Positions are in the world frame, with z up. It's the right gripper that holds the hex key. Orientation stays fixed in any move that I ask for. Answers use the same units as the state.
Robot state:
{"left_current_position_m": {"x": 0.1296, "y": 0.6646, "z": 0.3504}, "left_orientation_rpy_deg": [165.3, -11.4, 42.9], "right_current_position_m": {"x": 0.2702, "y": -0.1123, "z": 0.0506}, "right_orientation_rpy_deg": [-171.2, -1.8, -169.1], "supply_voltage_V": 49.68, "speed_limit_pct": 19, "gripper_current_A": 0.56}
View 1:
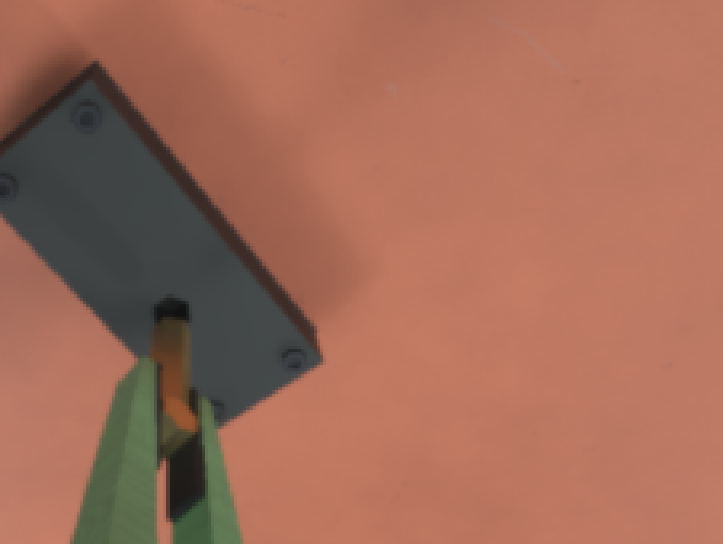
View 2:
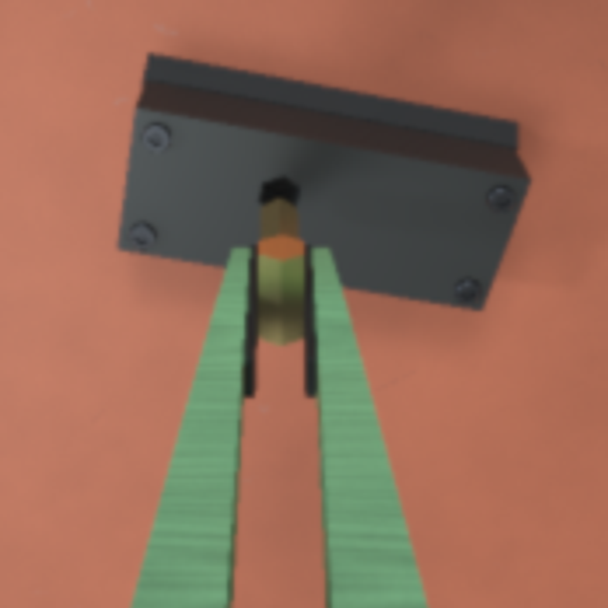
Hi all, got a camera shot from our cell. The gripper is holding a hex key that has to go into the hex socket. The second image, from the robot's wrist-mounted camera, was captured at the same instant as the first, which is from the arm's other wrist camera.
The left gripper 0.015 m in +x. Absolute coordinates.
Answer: {"x": 0.1446, "y": 0.6646, "z": 0.3504}
